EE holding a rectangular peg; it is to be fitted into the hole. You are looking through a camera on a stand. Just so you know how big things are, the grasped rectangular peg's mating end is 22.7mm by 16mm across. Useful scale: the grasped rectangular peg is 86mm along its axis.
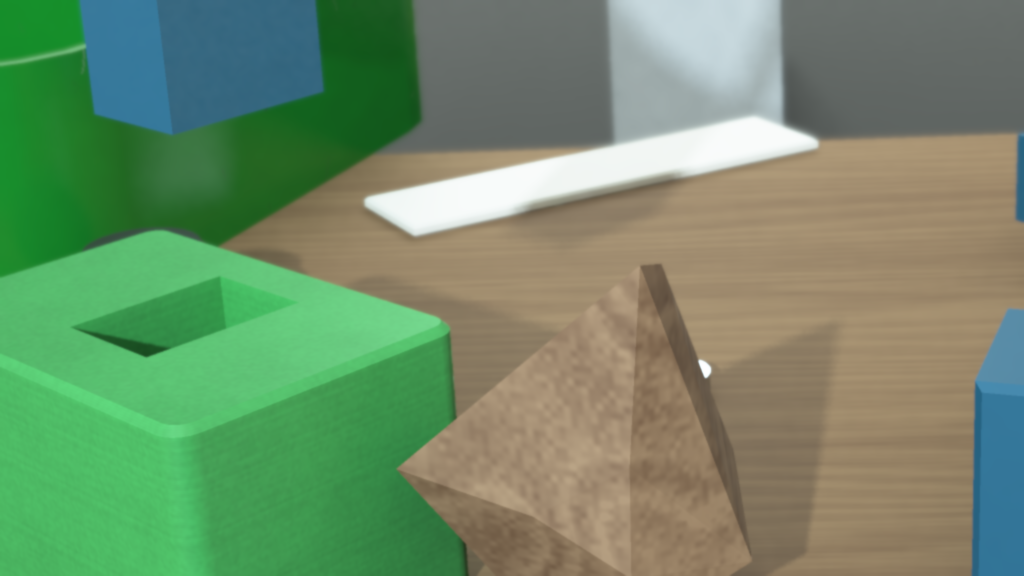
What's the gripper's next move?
Move the rectangular peg 6 mm left and 6 mm away from the camera. Then push it straight in.
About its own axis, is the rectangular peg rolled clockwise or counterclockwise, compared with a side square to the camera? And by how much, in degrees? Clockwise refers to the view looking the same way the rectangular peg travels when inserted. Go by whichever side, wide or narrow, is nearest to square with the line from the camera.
35 degrees counterclockwise
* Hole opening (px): (185, 314)
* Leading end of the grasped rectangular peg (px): (210, 102)
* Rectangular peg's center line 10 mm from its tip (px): (200, 22)
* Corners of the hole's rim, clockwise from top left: (69, 327), (220, 276), (299, 302), (146, 357)
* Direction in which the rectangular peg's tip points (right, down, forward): [0.06, 0.94, 0.34]
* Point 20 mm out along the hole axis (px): (166, 165)
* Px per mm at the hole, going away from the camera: 2.6
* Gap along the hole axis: 29 mm
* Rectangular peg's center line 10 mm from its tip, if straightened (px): (200, 22)
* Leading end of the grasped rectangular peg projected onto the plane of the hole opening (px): (235, 323)
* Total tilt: 0 degrees
